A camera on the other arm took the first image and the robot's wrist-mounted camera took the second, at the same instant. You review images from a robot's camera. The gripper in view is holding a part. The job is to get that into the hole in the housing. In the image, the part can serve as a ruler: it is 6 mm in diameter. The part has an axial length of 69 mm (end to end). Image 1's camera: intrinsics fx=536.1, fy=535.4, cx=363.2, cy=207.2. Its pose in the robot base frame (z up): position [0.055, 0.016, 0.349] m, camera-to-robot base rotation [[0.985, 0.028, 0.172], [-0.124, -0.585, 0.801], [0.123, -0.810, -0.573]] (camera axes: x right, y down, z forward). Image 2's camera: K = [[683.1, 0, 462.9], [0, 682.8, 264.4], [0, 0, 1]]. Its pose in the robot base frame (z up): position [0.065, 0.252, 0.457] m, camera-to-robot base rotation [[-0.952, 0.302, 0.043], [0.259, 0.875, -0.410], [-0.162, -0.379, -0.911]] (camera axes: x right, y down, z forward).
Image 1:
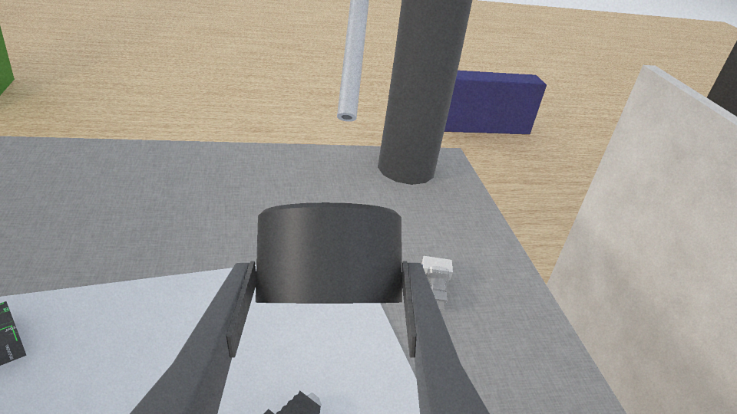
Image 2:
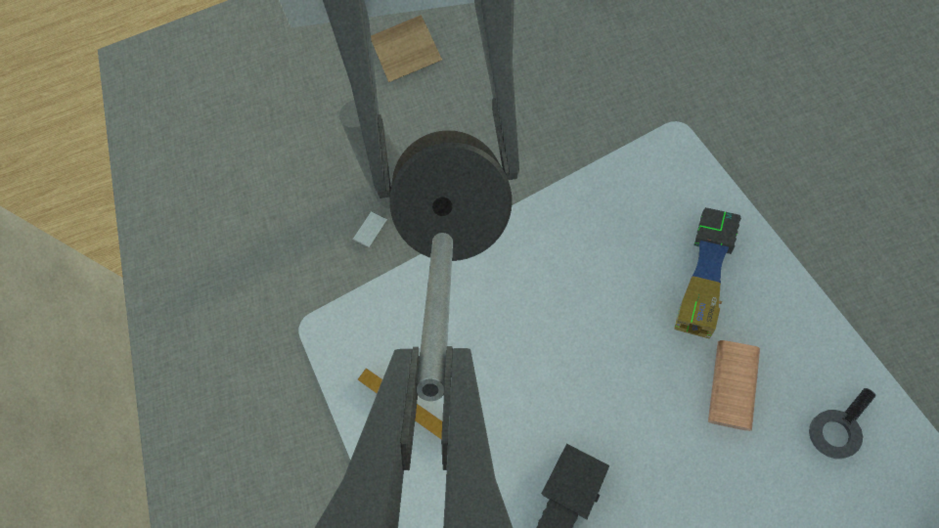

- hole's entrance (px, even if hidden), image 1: (340, 213)
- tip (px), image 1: (346, 117)
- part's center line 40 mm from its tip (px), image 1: (359, 4)
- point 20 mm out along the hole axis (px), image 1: (341, 146)
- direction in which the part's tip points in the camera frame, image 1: [-0.09, 0.96, -0.27]
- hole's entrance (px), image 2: (442, 206)
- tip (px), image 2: (442, 242)
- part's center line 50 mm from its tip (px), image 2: (434, 337)
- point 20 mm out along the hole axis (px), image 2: (445, 224)
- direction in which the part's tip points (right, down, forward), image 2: [0.01, -0.46, 0.89]
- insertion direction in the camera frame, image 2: [-0.07, -0.35, 0.93]
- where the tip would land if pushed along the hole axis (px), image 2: (439, 213)
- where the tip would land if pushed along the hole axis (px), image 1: (346, 214)
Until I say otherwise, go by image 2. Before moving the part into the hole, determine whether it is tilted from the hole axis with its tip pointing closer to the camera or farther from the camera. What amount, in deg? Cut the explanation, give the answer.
closer, 7°
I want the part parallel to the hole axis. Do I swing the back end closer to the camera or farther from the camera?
closer
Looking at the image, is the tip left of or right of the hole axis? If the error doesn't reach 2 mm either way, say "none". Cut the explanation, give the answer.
none
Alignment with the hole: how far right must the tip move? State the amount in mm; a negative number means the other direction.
1.4
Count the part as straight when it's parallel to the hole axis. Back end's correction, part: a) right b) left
a
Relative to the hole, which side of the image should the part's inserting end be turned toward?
Left
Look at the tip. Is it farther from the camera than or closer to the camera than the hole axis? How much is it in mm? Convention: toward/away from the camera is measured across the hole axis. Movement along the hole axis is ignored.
farther, 2.3 mm
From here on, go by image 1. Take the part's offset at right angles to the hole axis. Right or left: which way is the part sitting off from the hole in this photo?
right
